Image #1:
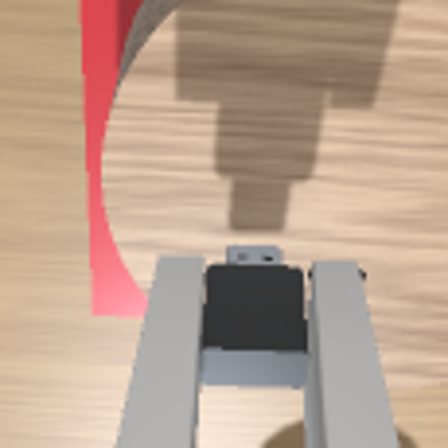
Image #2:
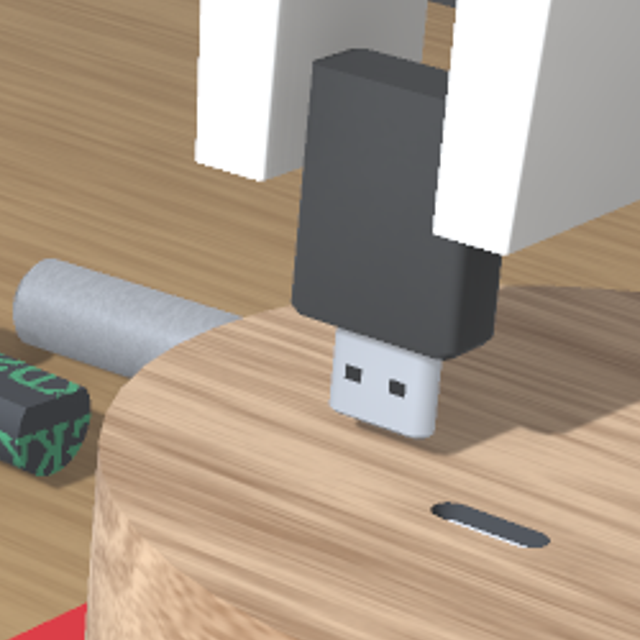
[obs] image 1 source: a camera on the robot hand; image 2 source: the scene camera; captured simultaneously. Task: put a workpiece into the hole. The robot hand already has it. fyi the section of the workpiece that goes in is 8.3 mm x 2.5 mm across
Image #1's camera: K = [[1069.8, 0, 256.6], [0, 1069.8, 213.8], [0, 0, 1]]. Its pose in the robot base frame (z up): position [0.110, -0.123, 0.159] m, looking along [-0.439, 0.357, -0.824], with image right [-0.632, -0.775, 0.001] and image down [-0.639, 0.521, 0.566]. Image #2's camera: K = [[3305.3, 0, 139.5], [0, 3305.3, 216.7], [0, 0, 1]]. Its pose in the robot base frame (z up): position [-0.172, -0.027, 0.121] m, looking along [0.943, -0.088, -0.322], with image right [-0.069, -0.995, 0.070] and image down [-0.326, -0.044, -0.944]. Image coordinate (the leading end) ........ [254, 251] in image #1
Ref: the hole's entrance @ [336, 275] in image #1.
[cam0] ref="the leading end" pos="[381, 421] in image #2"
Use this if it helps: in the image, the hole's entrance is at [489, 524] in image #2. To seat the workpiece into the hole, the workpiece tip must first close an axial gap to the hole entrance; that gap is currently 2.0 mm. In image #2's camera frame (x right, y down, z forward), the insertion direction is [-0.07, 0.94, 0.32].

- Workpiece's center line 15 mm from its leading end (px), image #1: [254, 318]
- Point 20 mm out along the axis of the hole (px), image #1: [346, 366]
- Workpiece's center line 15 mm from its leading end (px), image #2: [401, 216]
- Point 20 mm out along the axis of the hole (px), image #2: [522, 240]
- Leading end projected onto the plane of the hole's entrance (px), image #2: [378, 447]
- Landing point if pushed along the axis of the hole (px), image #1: [254, 242]

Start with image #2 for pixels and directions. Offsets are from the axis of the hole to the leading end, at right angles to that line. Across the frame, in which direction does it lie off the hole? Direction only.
left

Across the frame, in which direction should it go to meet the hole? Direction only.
right

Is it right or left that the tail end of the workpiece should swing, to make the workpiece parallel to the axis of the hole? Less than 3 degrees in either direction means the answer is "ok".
ok

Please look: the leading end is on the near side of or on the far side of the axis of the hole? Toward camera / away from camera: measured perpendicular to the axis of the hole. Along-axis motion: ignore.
Far side

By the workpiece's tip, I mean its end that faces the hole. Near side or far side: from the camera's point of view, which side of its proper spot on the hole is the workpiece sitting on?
Far side
